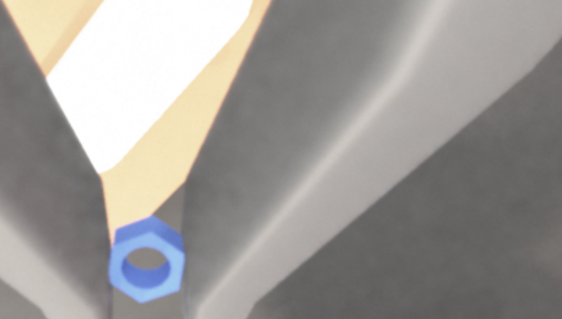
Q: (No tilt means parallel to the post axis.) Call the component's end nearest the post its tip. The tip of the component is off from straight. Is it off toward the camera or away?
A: away
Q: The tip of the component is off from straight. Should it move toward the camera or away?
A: toward
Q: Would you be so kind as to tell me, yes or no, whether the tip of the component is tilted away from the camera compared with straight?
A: Yes
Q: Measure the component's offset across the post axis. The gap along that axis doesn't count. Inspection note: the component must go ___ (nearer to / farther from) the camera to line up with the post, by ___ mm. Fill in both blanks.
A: Nearer to, 0.9 mm
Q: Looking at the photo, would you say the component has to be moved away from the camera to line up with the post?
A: No
